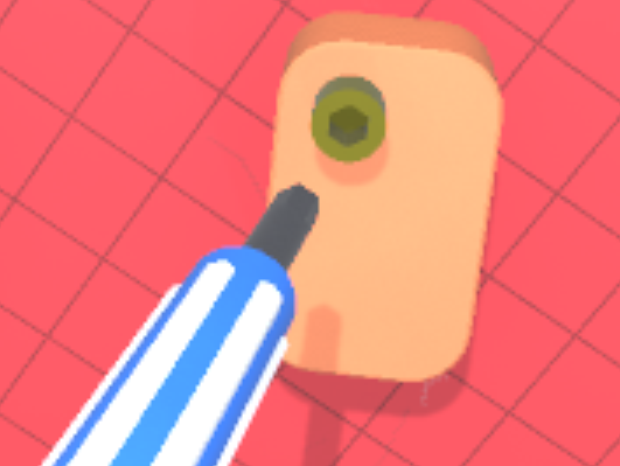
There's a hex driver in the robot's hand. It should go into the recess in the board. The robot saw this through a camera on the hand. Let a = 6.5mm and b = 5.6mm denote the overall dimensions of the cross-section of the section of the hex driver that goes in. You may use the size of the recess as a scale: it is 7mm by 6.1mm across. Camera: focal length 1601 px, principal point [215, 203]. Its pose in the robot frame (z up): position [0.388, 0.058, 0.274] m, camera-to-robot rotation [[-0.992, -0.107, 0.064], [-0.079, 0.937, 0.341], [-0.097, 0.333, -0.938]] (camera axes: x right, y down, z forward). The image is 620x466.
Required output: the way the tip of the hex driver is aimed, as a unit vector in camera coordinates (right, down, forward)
[0.24, -0.32, 0.92]
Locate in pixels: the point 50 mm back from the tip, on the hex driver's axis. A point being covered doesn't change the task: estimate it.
[209, 350]
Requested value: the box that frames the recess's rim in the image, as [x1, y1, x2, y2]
[328, 105, 368, 146]
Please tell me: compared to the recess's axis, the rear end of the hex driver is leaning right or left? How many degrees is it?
Left, 8 deg
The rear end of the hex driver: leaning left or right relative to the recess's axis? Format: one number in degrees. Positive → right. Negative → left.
-8
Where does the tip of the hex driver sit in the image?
[298, 204]
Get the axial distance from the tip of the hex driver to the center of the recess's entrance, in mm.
36 mm
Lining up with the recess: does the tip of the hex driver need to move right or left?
Right
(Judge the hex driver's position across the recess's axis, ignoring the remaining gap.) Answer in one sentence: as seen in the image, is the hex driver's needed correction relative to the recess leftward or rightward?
Its needed correction is rightward.
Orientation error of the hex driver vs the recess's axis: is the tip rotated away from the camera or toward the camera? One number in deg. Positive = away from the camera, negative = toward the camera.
0
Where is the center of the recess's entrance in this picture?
[348, 126]
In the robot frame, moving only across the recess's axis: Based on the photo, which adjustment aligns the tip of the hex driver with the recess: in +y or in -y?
-y
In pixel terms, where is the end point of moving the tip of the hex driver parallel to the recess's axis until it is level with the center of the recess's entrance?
[309, 127]
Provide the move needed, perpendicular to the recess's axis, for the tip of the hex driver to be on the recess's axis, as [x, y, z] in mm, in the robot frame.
[-6.1, -0.9, 0.0]
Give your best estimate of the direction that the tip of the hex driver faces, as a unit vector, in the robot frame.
[-0.14, 0.00, -0.99]
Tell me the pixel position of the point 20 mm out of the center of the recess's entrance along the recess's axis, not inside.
[345, 165]
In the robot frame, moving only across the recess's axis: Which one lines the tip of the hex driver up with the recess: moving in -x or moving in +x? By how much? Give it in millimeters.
-x, 6 mm
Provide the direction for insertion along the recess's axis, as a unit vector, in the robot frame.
[0.00, 0.00, -1.00]
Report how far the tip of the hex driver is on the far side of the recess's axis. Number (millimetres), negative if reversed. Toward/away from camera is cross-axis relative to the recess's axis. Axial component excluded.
+1
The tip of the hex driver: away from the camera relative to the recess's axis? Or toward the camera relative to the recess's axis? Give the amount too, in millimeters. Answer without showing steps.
Away, 1 mm
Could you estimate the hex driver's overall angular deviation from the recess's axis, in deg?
8 deg
